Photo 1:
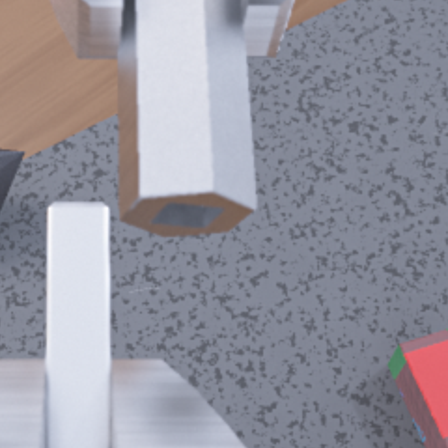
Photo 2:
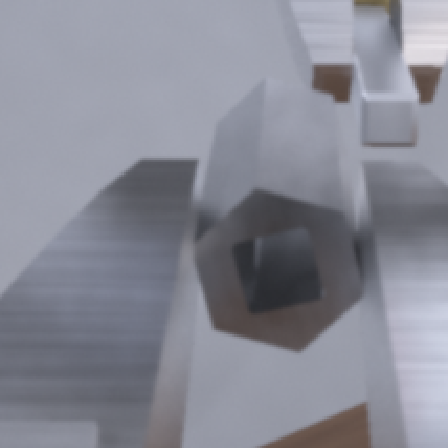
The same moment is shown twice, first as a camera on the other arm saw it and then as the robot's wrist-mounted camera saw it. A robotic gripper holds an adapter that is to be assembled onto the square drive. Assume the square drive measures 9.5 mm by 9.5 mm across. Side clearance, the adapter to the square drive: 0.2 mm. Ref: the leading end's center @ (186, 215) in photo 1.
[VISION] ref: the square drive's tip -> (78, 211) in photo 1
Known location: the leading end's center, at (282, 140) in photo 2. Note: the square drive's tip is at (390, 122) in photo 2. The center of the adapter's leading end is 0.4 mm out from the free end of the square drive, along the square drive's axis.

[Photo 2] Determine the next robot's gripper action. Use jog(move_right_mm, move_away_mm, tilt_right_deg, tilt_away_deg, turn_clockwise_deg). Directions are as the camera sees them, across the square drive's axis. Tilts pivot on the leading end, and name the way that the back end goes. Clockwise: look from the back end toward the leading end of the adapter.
jog(18.1, -0.8, 0, 0, 15)
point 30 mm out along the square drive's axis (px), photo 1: (78, 49)
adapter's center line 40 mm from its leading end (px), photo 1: (178, 9)
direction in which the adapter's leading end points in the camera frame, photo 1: [-0.01, 0.92, -0.40]
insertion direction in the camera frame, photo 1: [0.00, 0.92, -0.40]
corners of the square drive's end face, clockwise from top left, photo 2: (367, 99), (414, 99), (413, 145), (365, 144)
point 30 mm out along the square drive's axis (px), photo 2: (409, 196)
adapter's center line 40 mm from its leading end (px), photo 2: (278, 251)
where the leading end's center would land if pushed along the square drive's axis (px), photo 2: (282, 139)
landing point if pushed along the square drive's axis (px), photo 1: (187, 218)
